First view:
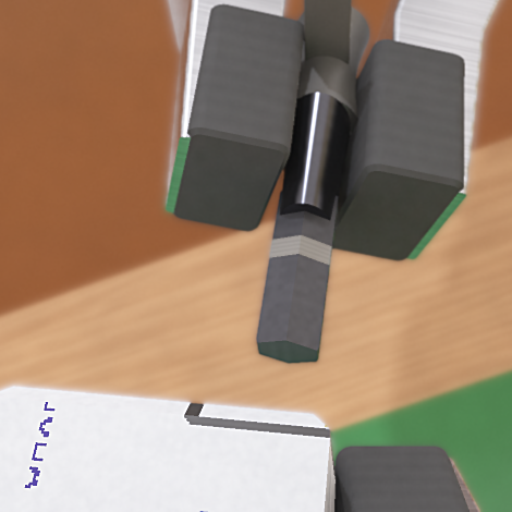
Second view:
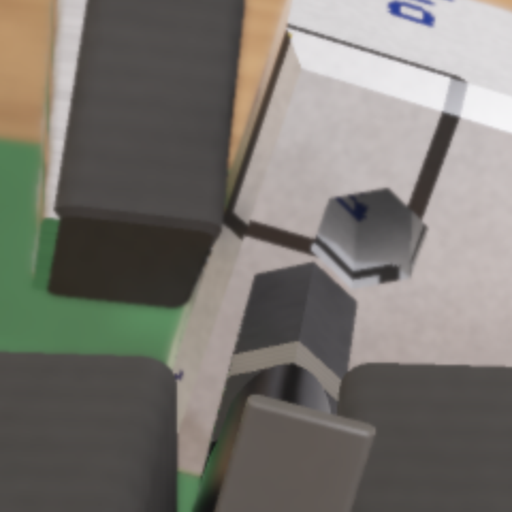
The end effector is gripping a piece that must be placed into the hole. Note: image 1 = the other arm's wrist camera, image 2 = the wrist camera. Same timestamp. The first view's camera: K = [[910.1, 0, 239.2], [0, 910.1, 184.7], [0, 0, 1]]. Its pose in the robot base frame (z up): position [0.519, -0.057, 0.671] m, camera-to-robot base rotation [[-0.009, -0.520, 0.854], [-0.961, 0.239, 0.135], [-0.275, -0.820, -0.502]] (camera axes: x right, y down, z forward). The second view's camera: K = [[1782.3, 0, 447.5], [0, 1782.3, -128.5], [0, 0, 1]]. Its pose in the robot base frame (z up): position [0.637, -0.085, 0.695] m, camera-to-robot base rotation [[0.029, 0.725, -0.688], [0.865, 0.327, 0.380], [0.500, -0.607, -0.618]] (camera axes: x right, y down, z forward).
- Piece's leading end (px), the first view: (287, 352)
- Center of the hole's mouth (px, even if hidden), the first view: (236, 438)
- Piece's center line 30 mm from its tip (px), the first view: (323, 97)
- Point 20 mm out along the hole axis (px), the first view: (262, 242)
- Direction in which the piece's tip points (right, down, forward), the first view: [-0.16, 0.86, -0.49]
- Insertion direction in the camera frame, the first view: [-0.13, 0.85, -0.51]
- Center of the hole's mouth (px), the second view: (369, 238)
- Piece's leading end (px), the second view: (299, 311)
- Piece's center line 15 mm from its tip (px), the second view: (267, 468)
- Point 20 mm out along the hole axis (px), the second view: (355, 432)
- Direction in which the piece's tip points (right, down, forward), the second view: [0.02, -0.28, 0.96]
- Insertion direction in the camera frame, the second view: [-0.01, -0.30, 0.95]
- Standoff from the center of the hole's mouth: 9 mm
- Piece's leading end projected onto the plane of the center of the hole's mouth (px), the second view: (309, 234)
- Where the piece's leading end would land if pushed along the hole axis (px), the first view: (277, 445)

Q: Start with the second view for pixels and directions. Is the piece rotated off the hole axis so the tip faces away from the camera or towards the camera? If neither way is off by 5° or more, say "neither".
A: neither

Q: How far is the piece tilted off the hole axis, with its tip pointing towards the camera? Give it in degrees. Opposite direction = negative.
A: -1
